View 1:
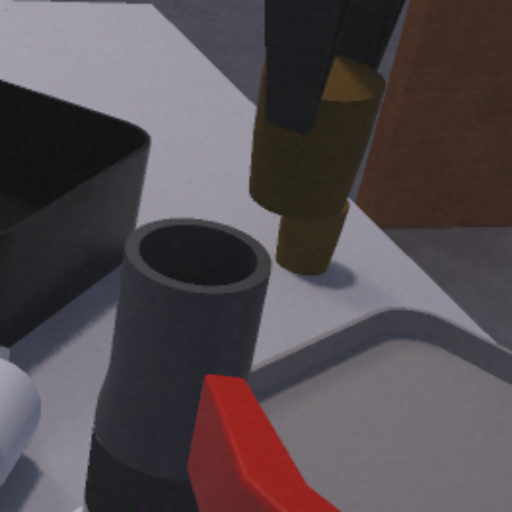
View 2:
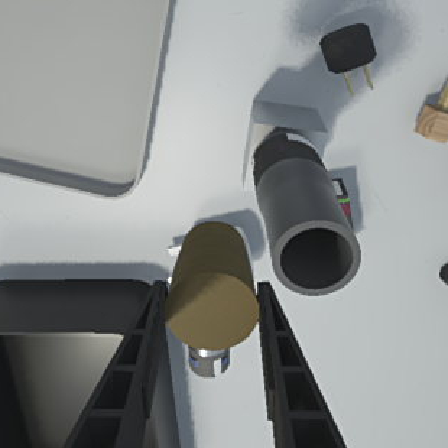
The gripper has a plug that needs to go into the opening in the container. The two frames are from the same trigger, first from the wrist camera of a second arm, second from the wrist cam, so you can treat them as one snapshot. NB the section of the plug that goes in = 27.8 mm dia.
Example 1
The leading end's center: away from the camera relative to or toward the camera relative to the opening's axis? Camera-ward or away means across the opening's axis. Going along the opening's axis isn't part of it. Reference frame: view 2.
Toward
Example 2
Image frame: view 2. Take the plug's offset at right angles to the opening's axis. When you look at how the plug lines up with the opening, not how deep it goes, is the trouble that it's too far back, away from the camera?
No
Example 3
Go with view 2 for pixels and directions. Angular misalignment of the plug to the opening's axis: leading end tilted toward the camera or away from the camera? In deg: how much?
Away, 1 degree
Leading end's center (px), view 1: (296, 196)
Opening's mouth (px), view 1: (197, 254)
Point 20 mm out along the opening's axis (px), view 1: (209, 181)
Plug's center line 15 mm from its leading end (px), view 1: (308, 144)
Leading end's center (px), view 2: (213, 248)
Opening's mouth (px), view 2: (316, 259)
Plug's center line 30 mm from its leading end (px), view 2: (211, 303)
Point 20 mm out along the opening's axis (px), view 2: (328, 295)
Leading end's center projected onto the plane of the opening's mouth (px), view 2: (213, 245)
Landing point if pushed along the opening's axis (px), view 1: (295, 202)
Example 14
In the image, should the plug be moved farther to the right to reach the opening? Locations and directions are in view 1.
No
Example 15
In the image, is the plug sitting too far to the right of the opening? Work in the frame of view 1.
Yes
